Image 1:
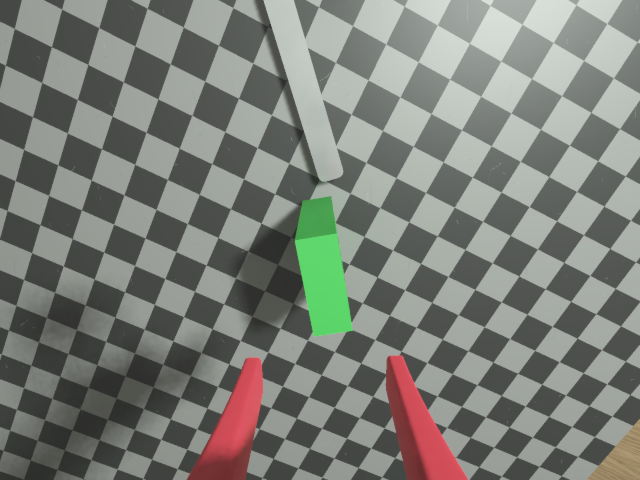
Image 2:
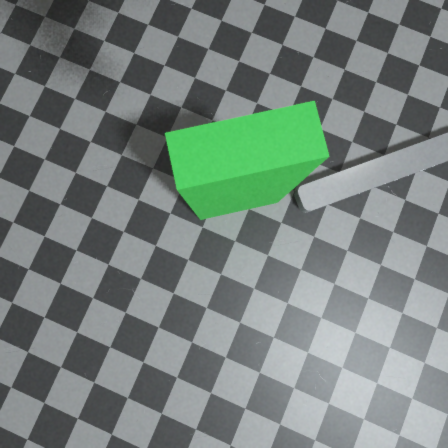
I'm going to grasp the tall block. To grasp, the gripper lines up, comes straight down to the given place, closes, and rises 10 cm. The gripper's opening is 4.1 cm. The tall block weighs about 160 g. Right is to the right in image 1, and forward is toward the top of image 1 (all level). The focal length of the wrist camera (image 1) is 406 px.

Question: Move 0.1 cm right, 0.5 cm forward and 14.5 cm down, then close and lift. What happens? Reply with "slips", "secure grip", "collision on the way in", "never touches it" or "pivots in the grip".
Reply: secure grip
